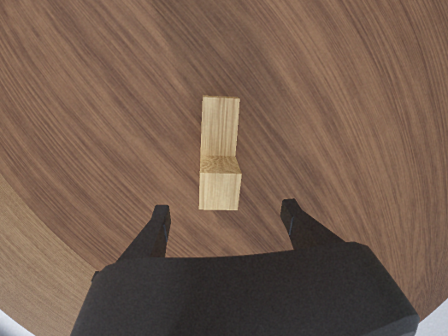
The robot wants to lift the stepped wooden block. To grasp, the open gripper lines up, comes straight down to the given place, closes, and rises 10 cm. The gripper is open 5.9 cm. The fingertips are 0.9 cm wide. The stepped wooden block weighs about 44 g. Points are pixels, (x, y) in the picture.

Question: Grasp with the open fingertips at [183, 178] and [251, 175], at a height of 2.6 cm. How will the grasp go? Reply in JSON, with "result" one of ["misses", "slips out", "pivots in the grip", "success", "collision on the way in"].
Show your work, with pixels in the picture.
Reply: Way in: clear.
The fingers overlap it by 2.6 cm from their tips.
Width at the pads: 3.1 cm
Once gripped, the pads press on it head-on.
Weight: about 44 g
Center of mass: [218, 161], 1.2 cm horizontally from the middle of where it's gripped
The pads can hold that.
Answer: {"result": "success"}
